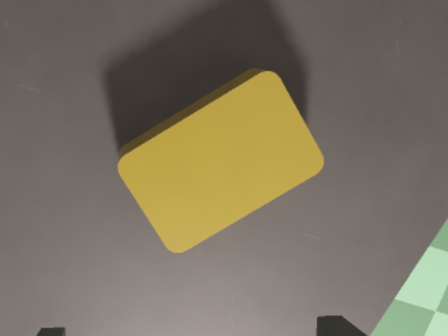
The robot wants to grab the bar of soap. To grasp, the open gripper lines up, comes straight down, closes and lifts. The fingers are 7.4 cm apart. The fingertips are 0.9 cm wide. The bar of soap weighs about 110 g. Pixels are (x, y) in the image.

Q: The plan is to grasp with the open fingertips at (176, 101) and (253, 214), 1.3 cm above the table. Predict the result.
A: It's held firmly, and lifts cleanly.
